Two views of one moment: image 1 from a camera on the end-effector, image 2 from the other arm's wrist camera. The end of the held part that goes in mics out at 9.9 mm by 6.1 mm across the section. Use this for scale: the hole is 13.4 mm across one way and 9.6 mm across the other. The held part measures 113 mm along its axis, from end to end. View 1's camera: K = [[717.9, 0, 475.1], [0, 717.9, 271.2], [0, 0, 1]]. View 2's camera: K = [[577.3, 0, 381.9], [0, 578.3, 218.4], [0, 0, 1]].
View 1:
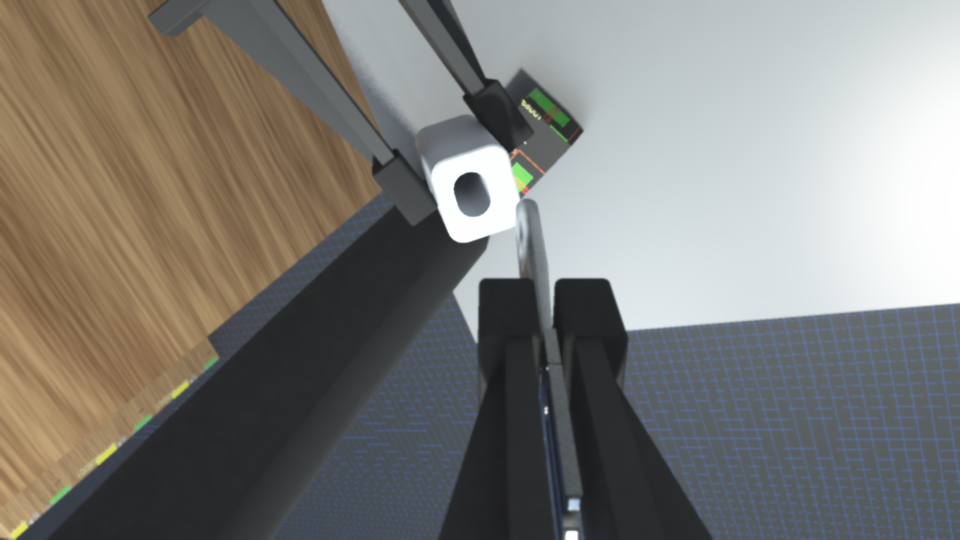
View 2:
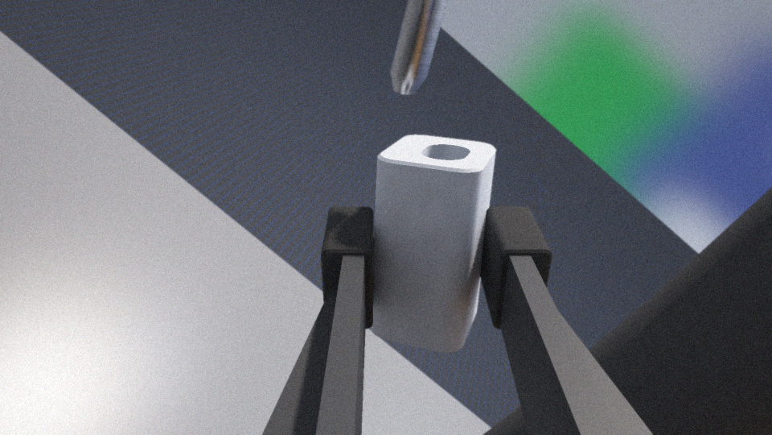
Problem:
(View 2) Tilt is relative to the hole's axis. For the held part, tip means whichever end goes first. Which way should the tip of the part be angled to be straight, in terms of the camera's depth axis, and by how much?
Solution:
Toward the camera, 3°
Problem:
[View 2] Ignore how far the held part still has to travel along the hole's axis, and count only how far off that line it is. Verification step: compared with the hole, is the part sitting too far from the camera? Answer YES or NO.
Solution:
YES
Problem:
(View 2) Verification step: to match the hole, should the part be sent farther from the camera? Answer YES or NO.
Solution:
NO
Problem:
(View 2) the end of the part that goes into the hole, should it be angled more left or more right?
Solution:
right
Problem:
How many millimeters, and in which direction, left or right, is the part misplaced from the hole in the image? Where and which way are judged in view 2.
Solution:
9.9 mm, left
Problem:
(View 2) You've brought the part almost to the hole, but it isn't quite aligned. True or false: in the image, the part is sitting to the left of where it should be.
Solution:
True
